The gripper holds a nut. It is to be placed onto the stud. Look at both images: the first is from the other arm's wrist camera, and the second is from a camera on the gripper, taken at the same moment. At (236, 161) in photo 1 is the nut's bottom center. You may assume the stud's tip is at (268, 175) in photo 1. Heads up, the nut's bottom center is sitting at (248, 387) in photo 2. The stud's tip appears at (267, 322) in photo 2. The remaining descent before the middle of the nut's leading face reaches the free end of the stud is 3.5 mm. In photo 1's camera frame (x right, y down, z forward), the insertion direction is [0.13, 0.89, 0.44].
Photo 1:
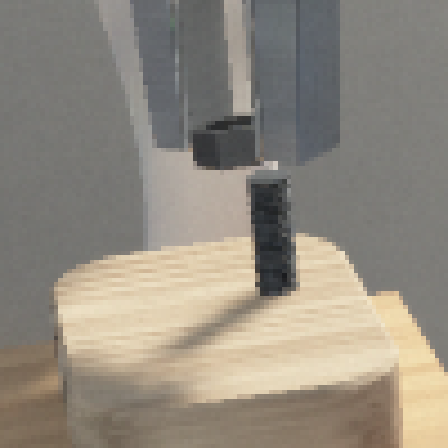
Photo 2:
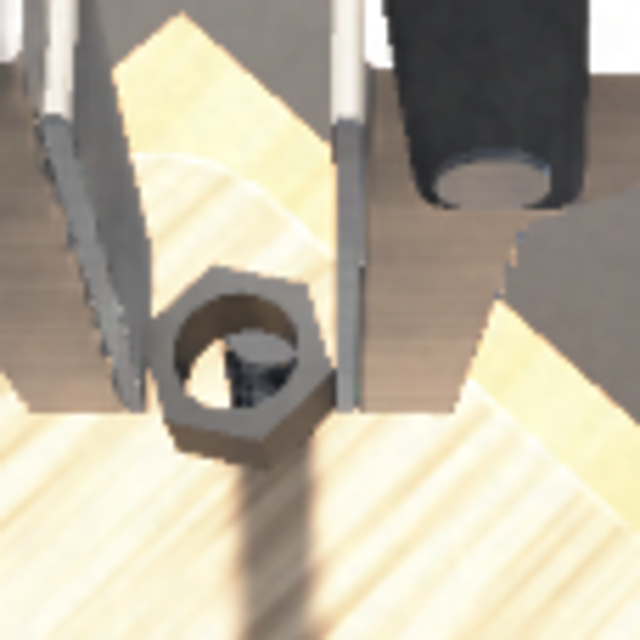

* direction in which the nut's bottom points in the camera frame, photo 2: [0.03, 0.41, 0.91]
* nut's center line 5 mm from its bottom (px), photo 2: (236, 351)
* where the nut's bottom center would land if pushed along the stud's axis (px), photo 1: (238, 186)
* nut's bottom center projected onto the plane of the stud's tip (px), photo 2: (251, 408)
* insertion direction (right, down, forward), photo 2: [-0.06, 0.36, 0.93]
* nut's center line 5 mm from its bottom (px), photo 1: (231, 124)
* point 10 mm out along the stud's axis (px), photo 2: (261, 253)

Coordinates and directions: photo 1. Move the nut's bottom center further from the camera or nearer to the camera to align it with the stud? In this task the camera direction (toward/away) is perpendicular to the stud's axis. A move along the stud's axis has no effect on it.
further

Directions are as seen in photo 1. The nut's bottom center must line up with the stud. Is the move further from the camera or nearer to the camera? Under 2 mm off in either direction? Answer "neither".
further
